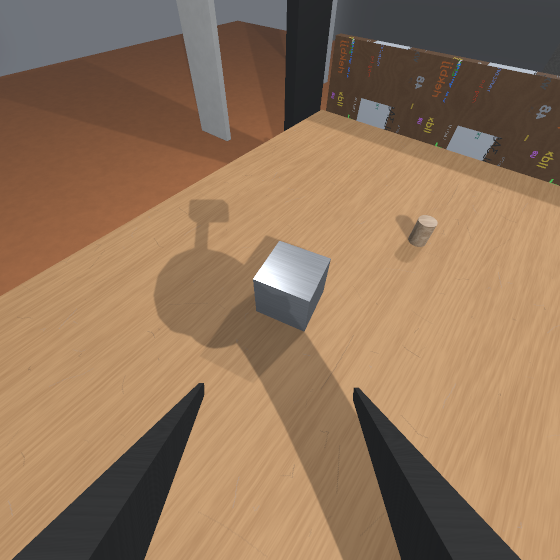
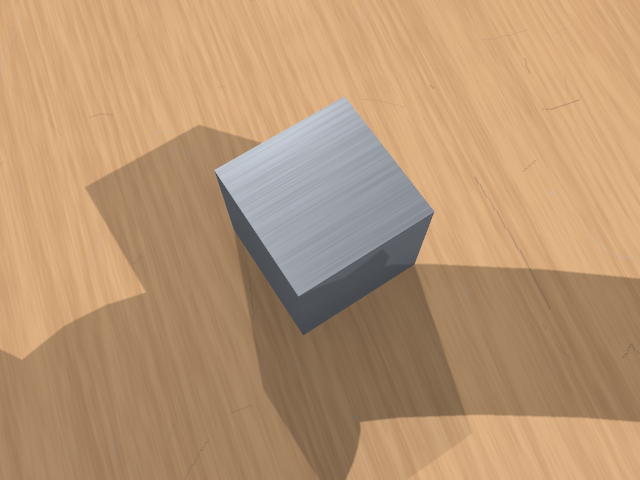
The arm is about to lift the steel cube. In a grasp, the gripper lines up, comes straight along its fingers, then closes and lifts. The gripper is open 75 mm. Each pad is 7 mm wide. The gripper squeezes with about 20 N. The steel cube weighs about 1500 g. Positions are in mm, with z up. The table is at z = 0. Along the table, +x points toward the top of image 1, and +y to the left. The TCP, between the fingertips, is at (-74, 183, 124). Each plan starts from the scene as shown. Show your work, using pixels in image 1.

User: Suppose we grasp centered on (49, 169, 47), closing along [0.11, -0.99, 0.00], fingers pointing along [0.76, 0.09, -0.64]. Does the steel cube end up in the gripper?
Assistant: Open fingertips: (254, 288) and (329, 282)
Their height above the table: 47 mm
Way in: clear.
The fingers overlap it by 21 mm from their tips.
They meet a corner or a slope.
That's too steep for friction to hold.
Answer: No

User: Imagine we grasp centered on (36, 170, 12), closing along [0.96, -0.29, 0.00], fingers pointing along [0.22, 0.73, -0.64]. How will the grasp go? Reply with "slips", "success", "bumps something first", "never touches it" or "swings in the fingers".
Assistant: Open fingertips: (280, 347) and (299, 288)
Their height above the table: 12 mm
Way in: a finger hits the steel cube at (324, 279).
Answer: bumps something first

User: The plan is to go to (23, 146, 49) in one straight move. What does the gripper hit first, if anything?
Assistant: Path of the gripper's tip: (278, 390) to (318, 307)
Height above the table: 124 mm to 49 mm
Nothing is in the way.
Answer: Nothing
